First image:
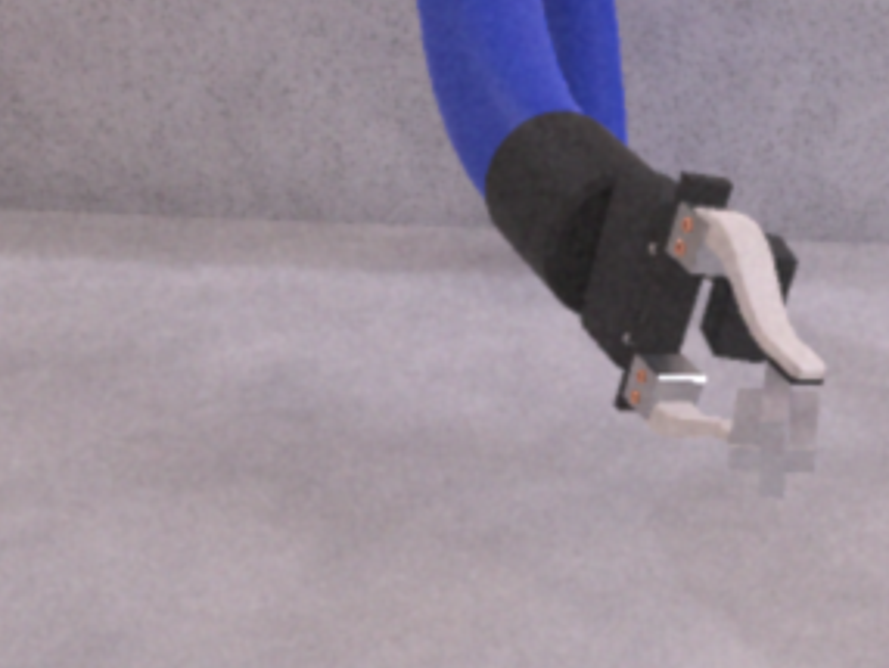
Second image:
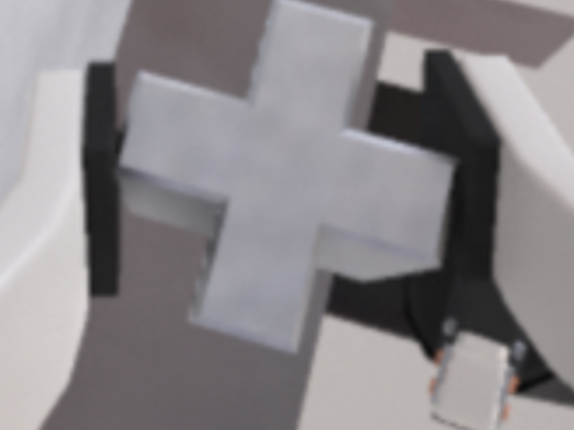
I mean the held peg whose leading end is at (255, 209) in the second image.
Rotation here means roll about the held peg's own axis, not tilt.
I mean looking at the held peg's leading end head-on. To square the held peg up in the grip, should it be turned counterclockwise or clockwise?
Clockwise

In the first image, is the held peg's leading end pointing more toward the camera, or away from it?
Toward

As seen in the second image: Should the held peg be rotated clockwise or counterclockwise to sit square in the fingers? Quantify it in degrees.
18° counterclockwise

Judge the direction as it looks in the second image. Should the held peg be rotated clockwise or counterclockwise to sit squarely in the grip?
Counterclockwise
